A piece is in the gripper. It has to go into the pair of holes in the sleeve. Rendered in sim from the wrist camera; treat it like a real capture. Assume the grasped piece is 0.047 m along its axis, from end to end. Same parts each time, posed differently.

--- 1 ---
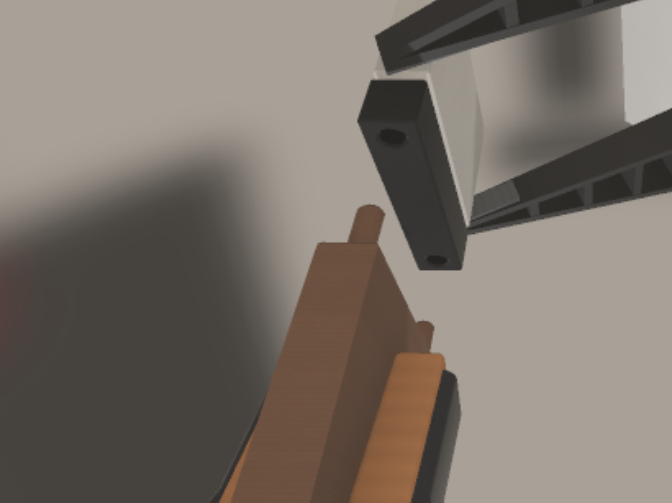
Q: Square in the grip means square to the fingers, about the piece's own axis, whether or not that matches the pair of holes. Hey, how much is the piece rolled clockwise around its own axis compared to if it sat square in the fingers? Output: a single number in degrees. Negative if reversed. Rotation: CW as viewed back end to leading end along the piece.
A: 0
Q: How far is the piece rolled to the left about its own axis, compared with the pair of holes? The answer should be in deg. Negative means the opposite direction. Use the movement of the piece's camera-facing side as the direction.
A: 0
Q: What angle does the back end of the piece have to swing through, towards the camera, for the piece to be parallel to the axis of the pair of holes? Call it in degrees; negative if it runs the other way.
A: 0
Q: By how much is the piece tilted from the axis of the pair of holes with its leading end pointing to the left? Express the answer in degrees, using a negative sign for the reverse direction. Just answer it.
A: 0

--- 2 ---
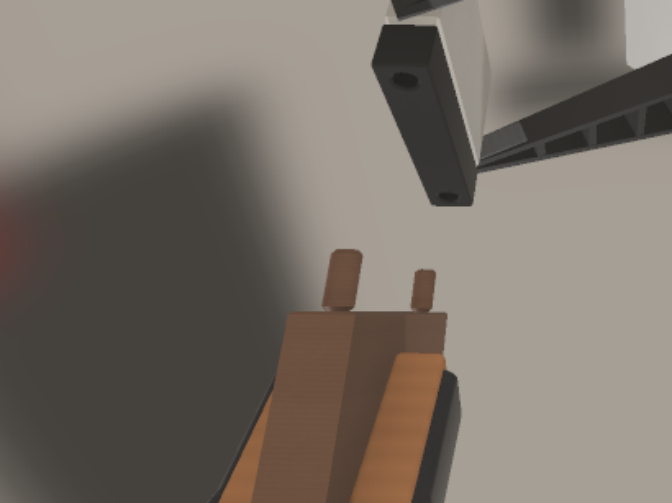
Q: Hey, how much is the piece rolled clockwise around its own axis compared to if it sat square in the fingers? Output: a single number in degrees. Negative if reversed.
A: 0
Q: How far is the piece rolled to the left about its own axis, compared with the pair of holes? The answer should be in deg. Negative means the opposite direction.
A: 0
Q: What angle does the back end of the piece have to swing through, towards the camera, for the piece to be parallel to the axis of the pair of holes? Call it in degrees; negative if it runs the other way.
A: 16
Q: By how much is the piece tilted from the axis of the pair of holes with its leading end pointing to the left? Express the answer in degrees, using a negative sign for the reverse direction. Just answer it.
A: 4

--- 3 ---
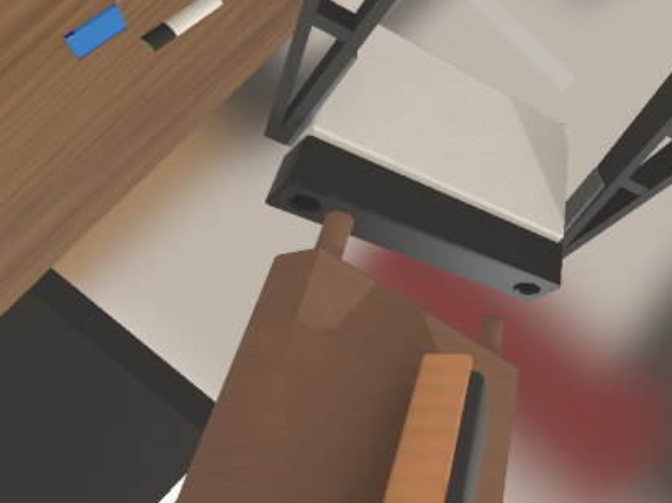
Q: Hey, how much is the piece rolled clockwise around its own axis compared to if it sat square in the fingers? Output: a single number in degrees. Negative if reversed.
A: -25
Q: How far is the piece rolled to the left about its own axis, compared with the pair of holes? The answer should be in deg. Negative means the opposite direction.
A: -23
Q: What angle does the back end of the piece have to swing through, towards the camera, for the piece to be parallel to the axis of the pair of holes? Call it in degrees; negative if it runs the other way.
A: 2
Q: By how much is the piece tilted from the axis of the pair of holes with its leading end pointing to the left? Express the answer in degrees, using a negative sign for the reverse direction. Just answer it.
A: -2

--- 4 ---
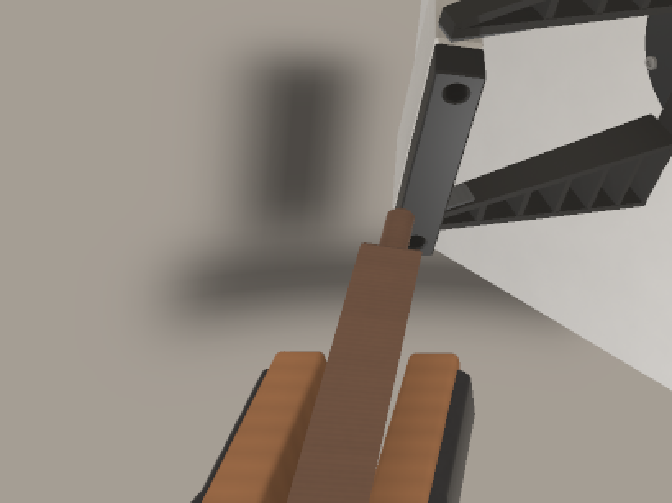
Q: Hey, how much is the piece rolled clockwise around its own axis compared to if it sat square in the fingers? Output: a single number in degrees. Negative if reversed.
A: 16
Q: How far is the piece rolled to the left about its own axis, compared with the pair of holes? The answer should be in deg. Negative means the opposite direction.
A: 3
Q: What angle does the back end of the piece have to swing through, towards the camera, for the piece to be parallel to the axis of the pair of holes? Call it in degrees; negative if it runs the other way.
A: 11
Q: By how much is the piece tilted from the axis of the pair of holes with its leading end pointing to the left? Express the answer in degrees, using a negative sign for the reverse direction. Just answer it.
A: -10

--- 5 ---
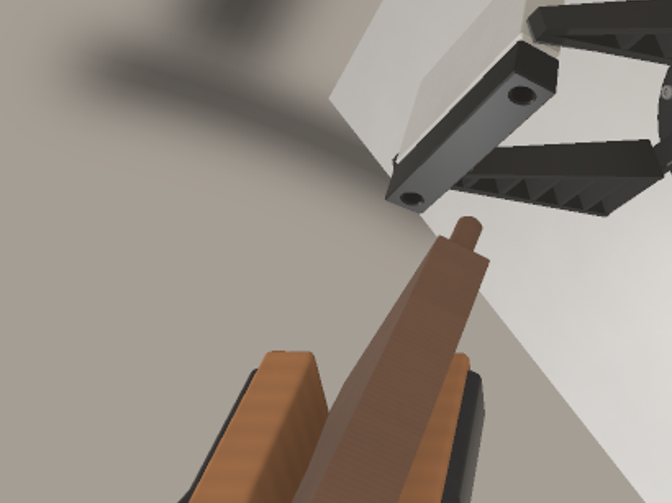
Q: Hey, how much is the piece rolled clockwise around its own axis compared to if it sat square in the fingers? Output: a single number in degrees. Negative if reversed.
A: 27
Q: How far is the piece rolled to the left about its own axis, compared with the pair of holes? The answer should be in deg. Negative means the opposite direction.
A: 11
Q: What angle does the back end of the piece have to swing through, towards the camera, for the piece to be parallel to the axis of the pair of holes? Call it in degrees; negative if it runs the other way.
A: -5
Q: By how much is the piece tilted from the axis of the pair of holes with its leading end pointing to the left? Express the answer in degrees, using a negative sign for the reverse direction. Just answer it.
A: -11

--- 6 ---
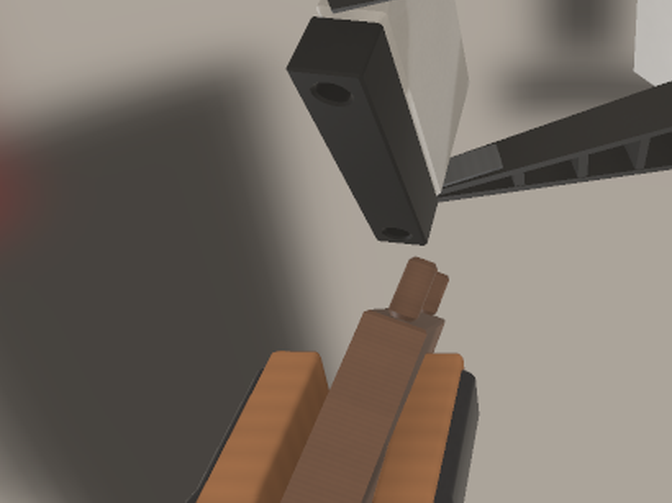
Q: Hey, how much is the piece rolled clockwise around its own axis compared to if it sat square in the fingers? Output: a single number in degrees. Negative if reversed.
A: 10
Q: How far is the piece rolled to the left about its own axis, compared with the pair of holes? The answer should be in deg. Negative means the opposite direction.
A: -10
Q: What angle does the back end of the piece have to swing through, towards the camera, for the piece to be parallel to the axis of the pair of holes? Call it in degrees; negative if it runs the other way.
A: 17
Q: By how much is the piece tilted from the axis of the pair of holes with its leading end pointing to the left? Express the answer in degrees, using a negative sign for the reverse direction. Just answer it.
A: -8

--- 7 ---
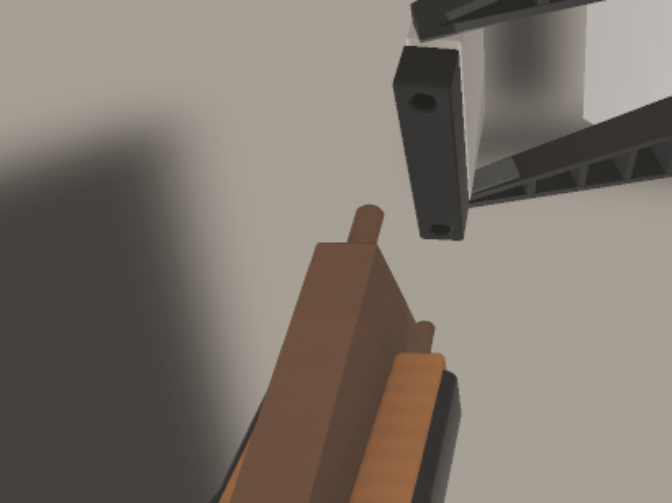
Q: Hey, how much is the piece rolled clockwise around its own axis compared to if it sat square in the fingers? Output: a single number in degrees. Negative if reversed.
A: 0
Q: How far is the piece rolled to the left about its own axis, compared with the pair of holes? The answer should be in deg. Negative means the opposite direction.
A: 6
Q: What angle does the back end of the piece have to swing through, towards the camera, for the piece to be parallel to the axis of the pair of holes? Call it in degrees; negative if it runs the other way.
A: 0
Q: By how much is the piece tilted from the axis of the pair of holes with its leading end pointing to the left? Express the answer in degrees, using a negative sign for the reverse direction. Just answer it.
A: 0

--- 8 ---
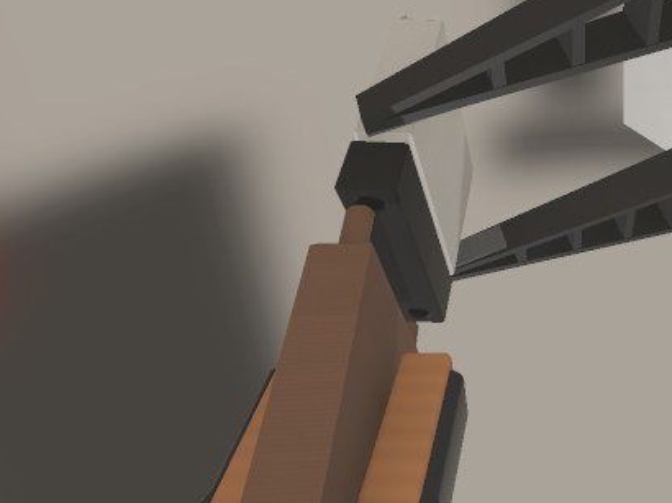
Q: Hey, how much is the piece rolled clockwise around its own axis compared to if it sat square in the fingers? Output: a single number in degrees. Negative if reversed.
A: 2
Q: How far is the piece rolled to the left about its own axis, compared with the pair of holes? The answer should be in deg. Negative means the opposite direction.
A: -1
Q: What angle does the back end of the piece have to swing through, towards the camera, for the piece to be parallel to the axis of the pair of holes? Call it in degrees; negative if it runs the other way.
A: -2
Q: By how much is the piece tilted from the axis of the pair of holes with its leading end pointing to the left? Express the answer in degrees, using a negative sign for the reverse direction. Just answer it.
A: 5
